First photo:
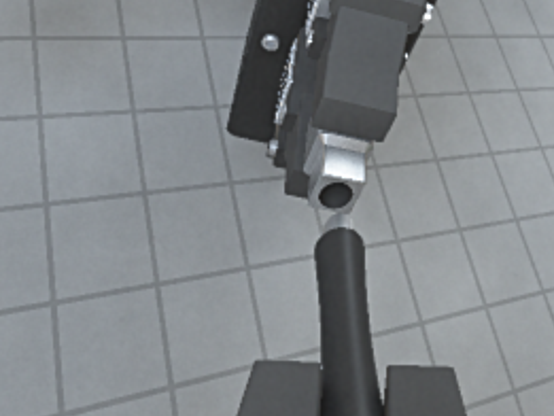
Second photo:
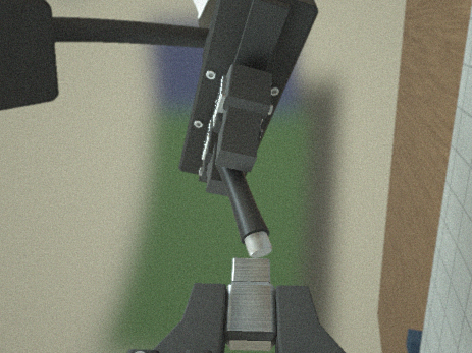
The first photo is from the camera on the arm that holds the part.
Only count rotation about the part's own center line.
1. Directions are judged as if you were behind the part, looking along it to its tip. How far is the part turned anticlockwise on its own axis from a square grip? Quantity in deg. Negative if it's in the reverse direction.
-15

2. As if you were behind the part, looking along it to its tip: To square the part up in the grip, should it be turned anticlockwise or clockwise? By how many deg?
Anticlockwise, 15 degrees
